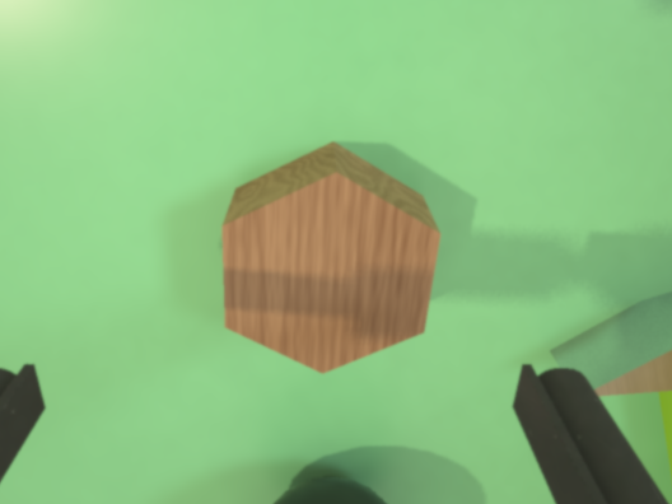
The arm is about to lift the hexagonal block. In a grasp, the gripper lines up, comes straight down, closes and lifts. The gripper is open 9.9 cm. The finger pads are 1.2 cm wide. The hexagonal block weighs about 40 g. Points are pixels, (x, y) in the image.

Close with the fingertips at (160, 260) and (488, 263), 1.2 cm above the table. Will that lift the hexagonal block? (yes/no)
yes
